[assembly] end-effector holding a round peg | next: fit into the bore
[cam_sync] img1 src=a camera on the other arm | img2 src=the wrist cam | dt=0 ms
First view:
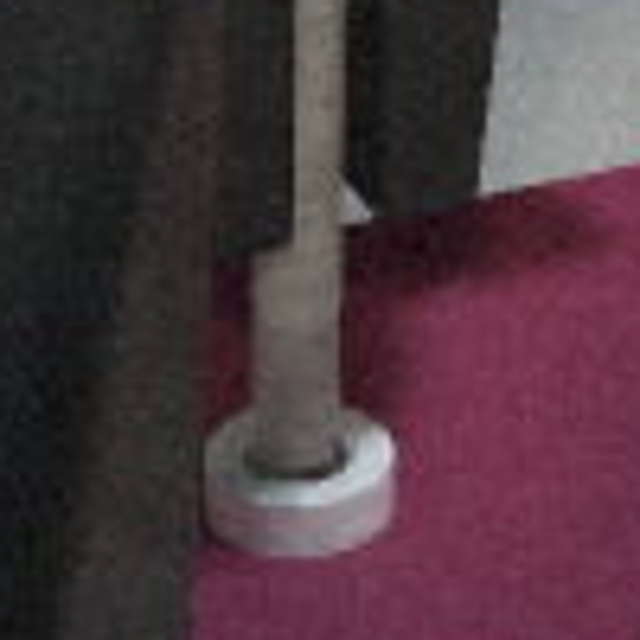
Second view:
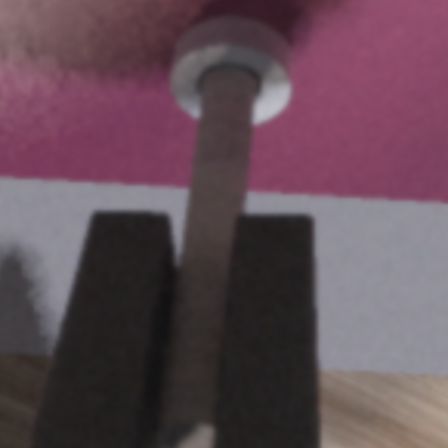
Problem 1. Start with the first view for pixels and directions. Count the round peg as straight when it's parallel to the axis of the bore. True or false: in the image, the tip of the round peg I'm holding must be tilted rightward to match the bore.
True
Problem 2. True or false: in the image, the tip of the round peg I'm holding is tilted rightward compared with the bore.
False
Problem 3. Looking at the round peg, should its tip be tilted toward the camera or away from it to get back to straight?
toward
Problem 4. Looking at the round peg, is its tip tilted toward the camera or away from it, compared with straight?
away
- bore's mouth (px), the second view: (230, 86)
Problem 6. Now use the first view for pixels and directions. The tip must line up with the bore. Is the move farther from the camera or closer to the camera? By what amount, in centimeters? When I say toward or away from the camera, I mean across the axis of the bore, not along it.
closer, 0.1 cm
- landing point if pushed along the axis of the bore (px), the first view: (294, 447)
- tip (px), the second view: (230, 85)
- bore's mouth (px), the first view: (298, 452)
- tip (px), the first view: (294, 442)
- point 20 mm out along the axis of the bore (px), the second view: (210, 246)
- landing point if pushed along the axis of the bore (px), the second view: (230, 82)
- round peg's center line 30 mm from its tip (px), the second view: (198, 357)
